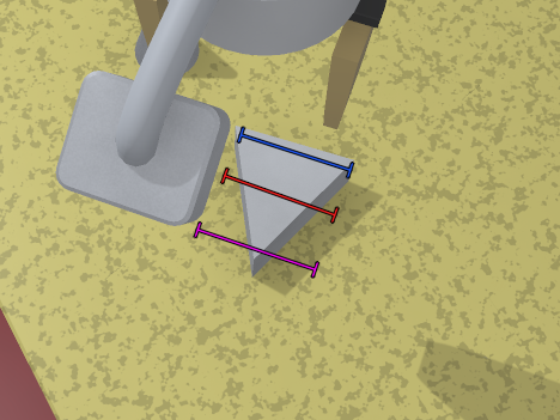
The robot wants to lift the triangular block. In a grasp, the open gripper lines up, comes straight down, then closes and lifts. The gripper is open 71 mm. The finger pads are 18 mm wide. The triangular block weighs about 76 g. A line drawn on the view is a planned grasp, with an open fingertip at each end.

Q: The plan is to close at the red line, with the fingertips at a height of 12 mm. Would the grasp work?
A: Yes
